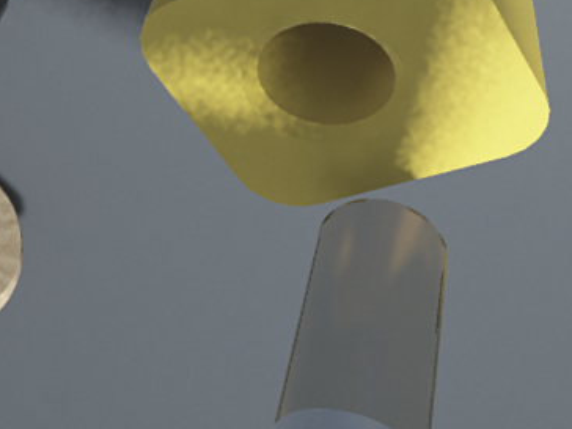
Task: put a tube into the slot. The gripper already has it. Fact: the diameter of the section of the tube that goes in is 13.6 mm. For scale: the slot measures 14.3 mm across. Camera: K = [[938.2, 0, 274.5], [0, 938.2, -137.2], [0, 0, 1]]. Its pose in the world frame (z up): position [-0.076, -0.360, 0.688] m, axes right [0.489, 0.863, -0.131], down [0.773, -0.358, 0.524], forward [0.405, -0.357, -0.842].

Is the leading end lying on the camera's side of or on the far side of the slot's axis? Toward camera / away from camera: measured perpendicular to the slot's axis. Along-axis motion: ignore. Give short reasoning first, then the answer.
Leading end at [383, 238], slot at [324, 85]
Gap along the axis ≈ 4.4 mm
Pushed straight in, it lands at [385, 203]
Its miss has a component of 111.1 px away from the camera
Scale that way ≈ 6.54 px/mm
Offset = 111.1 / 6.54 = 17.0 mm
Answer: far side

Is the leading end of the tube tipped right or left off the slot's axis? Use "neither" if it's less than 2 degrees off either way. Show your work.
Leading end at [383, 238]
10 mm back along its center line: [369, 324]
If it were straight, that would be at [380, 326]
The difference has a component of 11.0 px left
At about 10.41 px/mm, that's 11.0 / 10.41 = 1.1 mm
Its rear end leans asin(1.1 / 10) = 6° that way, so its leading end points right
Answer: right

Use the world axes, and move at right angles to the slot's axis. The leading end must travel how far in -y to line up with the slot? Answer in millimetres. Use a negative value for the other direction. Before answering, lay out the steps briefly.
Move right ≈ -7.3 mm, along [0.50, 0.87, 0.00]
Move away from the camera ≈ -17.0 mm, along [0.87, -0.50, 0.00]
y: -7.3 × 0.87 + -17.0 × -0.5 = 2.1 mm
Answer: -2.1

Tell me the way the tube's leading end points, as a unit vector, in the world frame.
[0.05, 0.09, -0.99]

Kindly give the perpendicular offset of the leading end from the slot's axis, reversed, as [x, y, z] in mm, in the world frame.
[-18.3, 2.2, 0.0]
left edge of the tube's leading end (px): [327, 226]
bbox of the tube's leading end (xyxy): [327, 198, 442, 275]
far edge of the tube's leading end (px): [380, 273]
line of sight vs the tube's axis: 53 degrees
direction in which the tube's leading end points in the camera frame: [0.23, -0.51, 0.83]
